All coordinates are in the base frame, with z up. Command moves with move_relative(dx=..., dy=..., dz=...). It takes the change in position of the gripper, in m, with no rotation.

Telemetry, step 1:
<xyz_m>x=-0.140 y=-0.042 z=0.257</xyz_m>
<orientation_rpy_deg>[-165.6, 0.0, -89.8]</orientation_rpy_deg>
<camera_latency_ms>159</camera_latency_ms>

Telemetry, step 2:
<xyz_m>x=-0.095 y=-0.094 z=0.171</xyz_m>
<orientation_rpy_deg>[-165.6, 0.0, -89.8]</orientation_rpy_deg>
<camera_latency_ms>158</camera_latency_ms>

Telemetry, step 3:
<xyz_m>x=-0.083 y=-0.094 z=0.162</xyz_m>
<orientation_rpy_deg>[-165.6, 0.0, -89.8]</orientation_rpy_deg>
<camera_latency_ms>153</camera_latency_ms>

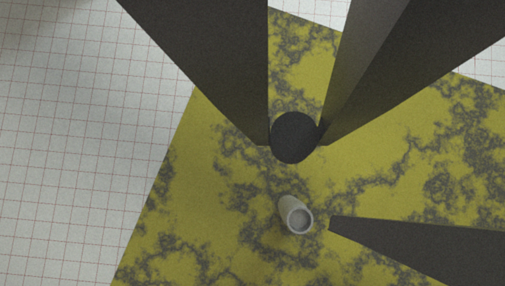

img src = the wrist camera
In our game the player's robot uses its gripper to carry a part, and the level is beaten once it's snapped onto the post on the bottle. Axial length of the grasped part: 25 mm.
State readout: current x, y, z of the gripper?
x=-0.083 y=-0.094 z=0.162

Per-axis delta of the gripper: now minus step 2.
x=0.012 y=0.000 z=-0.009

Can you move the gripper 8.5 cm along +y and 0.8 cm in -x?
move_relative(dx=-0.008, dy=0.085, dz=0.000)
